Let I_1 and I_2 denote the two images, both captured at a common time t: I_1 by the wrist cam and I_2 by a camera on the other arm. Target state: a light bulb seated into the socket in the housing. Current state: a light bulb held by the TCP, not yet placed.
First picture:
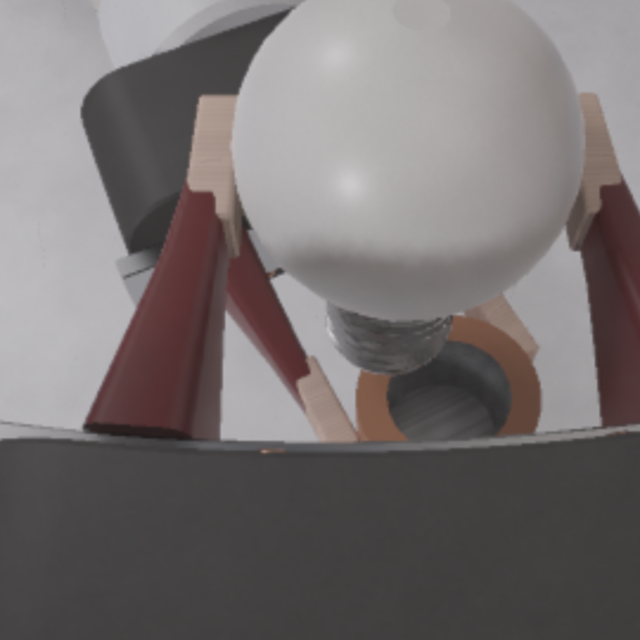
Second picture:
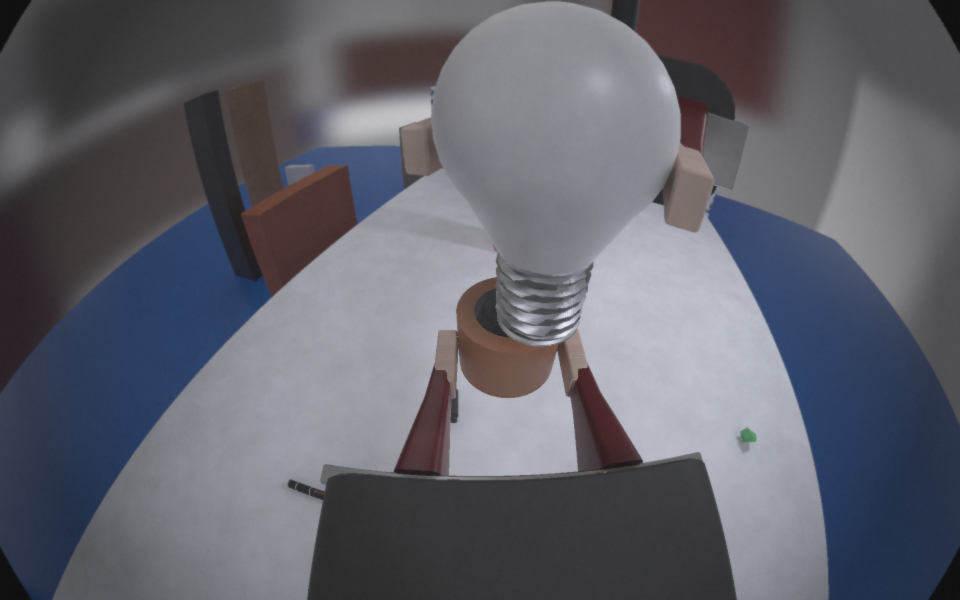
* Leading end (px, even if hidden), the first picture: (388,321)
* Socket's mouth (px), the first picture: (449,395)
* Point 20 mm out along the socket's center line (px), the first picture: (459,357)
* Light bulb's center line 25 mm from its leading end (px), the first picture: (395,258)
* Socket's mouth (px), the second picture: (510,310)
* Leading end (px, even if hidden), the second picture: (537,316)
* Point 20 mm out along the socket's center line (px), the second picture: (514,265)
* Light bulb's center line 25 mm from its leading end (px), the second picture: (546,246)
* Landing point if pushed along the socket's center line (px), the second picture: (533,344)
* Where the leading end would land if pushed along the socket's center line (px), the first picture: (386,348)
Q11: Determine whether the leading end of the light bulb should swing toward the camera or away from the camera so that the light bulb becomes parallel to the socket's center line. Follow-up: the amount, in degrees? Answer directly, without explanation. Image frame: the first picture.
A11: 0°
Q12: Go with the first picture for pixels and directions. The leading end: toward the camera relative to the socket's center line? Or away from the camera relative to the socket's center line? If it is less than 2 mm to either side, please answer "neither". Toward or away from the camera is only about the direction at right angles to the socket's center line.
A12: Away
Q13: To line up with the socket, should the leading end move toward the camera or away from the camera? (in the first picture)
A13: Toward
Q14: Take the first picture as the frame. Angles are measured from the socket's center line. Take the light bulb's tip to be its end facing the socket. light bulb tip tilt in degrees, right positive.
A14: -2
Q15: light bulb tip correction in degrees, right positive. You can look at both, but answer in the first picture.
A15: 2
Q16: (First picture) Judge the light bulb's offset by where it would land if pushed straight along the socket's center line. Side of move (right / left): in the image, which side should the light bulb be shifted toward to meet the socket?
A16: Right
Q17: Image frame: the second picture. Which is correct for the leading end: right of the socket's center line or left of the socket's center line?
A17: Right
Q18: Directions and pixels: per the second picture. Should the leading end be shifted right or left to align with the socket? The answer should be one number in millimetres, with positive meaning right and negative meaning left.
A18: -9.2
